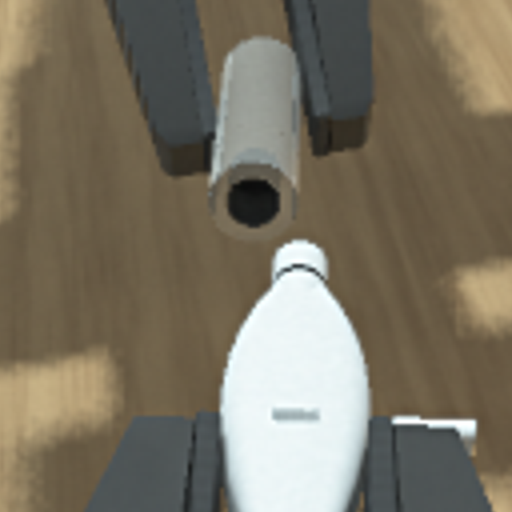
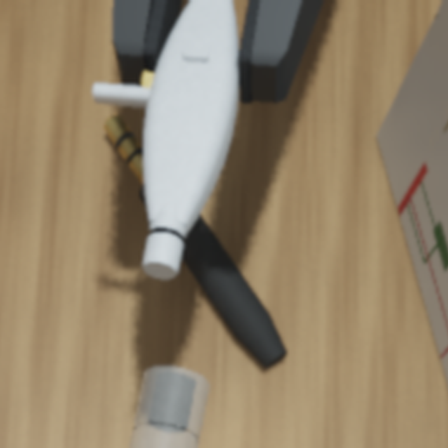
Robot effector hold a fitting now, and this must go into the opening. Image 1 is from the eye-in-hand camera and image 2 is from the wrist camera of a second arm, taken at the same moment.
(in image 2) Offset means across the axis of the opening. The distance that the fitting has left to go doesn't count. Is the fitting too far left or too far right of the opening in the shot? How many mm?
Left, 4.2 mm
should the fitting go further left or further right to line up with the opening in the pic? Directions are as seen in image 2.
further right
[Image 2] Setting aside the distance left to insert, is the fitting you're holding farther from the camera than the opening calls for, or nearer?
Nearer
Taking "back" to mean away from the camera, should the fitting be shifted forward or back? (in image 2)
back
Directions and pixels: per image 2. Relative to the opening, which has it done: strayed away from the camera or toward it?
toward
